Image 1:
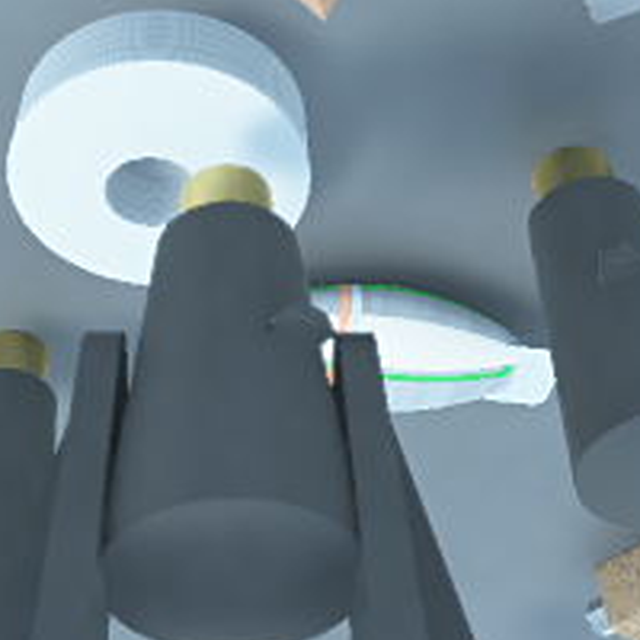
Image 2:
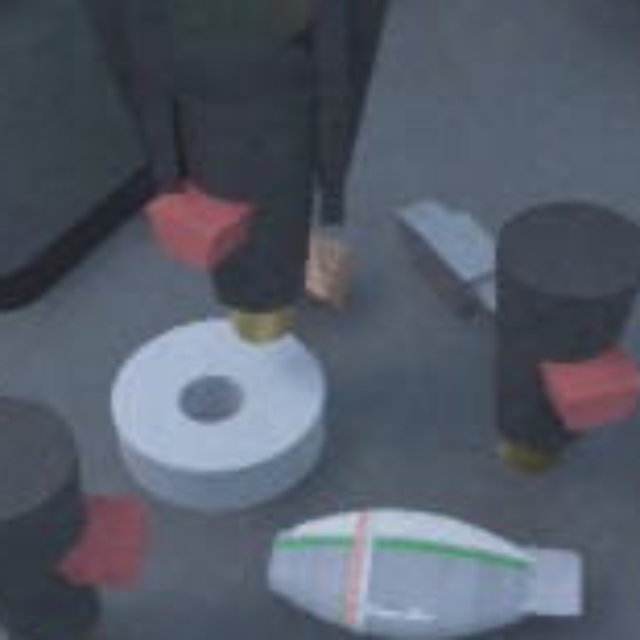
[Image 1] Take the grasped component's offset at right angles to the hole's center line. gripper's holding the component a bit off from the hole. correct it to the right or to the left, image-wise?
to the left
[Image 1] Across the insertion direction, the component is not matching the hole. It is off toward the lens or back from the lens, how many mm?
Toward the lens, 11.1 mm.
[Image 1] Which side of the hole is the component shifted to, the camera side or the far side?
The camera side, 11.1 mm.
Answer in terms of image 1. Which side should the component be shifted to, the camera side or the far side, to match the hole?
The far side, 11.1 mm.
